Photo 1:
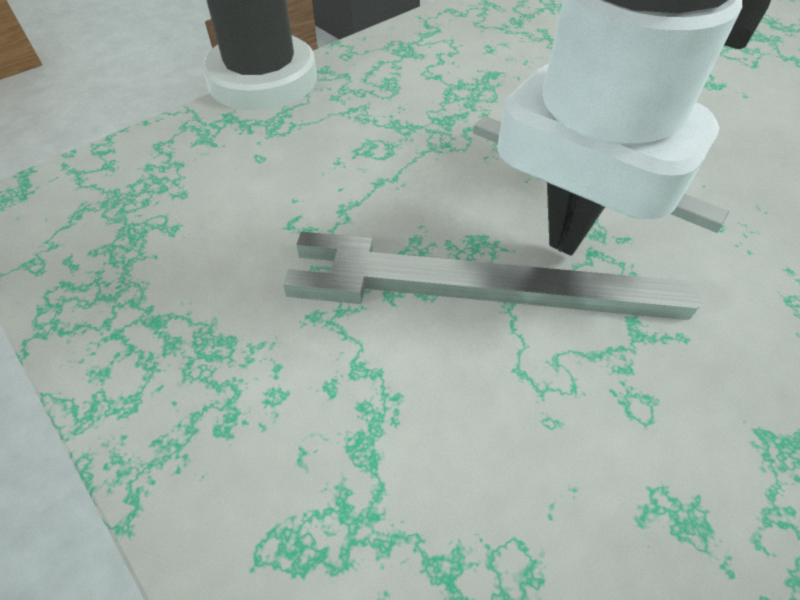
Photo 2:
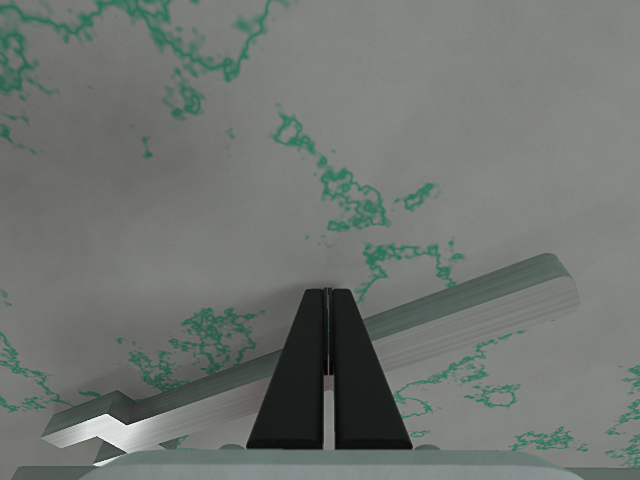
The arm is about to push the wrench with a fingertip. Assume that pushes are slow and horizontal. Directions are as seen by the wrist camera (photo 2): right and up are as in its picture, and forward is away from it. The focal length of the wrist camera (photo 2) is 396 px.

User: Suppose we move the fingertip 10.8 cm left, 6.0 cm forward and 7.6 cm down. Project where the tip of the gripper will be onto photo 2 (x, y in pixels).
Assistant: (101, 435)

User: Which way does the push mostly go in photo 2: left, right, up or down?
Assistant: left

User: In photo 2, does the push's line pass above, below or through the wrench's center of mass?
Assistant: Above it

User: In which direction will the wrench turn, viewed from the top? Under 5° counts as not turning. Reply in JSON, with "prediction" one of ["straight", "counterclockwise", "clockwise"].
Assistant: {"prediction": "counterclockwise"}
